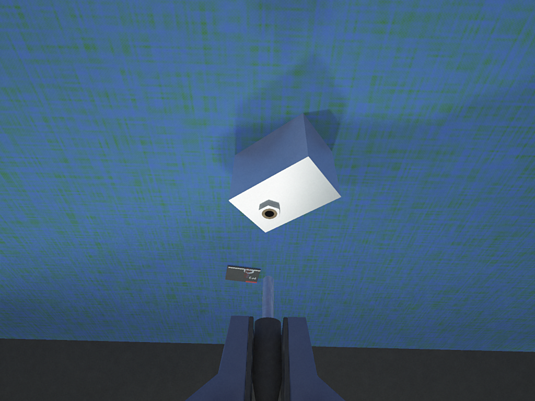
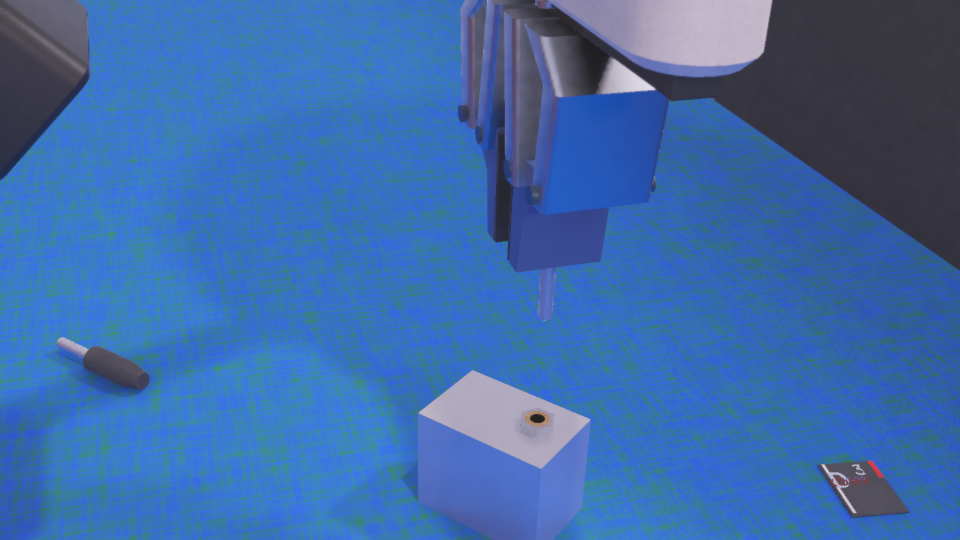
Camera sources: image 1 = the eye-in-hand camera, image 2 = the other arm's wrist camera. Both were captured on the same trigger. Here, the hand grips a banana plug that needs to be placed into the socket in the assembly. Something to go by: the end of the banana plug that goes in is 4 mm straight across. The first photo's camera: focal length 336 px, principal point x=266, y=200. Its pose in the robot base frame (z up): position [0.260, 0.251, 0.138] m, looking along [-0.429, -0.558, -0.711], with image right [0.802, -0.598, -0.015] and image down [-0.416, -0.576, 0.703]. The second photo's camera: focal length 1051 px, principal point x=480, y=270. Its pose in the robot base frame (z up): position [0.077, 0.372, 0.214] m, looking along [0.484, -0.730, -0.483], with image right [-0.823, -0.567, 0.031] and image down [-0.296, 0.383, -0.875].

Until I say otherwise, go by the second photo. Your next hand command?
It's lined up and straight, so guide it straight in.
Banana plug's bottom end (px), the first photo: x=268, y=277
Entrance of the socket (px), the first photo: x=269, y=213
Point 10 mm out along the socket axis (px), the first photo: x=269, y=230
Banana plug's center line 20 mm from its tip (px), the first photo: x=267, y=329
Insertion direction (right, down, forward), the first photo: [0.01, -0.70, 0.71]
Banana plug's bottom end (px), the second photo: x=544, y=318
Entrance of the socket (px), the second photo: x=537, y=418
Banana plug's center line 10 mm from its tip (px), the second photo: x=546, y=285
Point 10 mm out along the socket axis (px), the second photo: x=539, y=389
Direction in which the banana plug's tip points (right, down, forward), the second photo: [-0.03, 0.87, 0.48]
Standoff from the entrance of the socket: 3.3 cm
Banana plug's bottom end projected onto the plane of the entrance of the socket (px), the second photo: x=537, y=418
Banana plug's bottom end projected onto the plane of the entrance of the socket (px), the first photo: x=269, y=213
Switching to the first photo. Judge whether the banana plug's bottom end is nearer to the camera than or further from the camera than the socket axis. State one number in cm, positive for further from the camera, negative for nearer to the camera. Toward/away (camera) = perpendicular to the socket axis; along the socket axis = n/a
0.0
